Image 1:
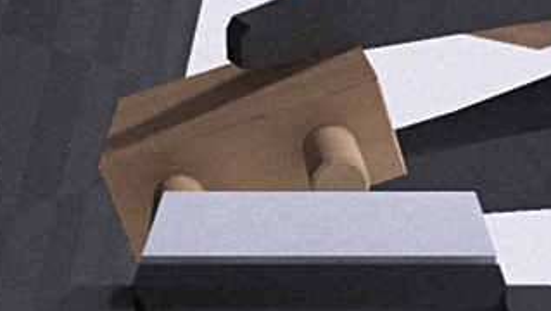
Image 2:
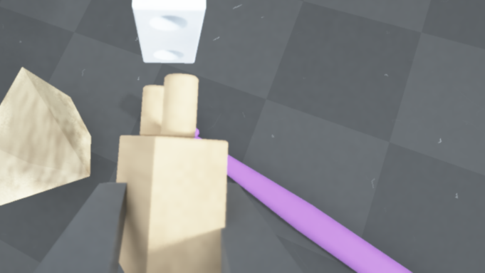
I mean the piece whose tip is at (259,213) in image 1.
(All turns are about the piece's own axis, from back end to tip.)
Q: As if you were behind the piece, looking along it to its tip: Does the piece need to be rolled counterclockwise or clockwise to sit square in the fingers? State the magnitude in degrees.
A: Counterclockwise, 17 degrees
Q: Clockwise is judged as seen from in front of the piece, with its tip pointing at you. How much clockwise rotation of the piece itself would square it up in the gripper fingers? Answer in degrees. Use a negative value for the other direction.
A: 17
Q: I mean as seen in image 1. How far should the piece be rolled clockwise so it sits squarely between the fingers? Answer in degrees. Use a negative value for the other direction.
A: 17
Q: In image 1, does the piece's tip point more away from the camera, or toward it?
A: Toward
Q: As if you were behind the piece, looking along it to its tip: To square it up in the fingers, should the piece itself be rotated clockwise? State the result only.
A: No
